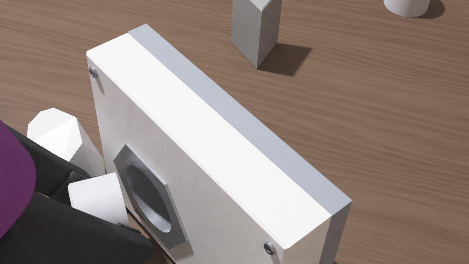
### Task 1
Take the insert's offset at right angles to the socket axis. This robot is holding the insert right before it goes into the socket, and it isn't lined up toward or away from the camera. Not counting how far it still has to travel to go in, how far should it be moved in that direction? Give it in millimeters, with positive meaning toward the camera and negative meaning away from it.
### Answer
+8.4 mm

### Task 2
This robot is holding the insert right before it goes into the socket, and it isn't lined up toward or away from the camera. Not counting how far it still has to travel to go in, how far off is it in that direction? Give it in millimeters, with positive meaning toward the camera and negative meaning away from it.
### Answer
-8.4 mm

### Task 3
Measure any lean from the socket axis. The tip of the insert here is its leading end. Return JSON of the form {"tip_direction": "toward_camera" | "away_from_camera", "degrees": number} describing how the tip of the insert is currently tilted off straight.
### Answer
{"tip_direction": "toward_camera", "degrees": 13}

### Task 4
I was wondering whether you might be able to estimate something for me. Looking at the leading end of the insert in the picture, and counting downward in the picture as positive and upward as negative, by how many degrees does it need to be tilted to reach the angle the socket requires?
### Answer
-17°

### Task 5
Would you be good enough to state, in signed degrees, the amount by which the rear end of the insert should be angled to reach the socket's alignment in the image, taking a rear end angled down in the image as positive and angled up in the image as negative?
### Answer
+17°

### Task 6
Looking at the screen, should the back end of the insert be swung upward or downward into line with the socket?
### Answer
downward

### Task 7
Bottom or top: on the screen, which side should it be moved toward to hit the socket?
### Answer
bottom

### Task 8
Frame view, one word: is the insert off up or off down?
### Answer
up
